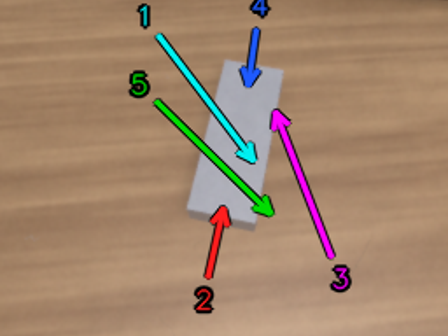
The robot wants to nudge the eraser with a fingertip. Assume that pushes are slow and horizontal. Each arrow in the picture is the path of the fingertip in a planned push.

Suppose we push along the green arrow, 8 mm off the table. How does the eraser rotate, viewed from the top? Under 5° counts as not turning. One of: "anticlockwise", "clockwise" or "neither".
anticlockwise
